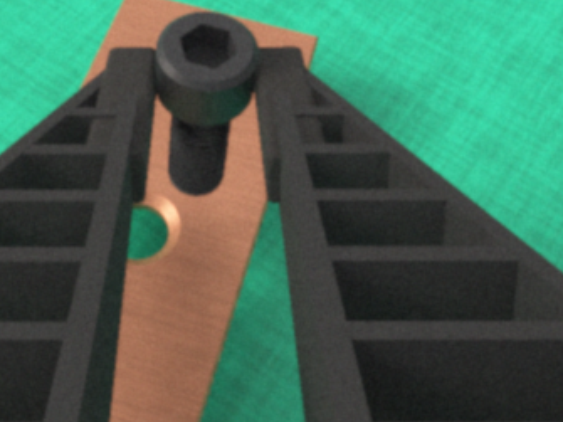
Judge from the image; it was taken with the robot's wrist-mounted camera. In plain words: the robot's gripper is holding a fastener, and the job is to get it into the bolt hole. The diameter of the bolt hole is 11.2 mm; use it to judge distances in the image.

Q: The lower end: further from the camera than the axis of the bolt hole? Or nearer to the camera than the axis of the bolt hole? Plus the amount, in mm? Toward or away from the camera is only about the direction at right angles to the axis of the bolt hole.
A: further, 3.6 mm
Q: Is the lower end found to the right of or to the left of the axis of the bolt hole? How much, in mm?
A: right, 10.2 mm
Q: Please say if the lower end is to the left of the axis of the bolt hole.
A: no
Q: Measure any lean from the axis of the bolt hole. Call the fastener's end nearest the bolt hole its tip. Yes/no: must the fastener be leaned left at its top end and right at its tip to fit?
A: yes
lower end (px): (195, 173)
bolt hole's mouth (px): (138, 226)
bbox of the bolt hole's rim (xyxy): [106, 199, 169, 254]
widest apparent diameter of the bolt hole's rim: 63 px
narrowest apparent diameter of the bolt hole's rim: 55 px
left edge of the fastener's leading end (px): (168, 172)
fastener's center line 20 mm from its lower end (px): (202, 104)
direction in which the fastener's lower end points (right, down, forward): [-0.05, 0.67, 0.74]
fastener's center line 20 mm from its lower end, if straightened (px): (198, 104)
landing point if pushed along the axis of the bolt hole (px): (194, 208)
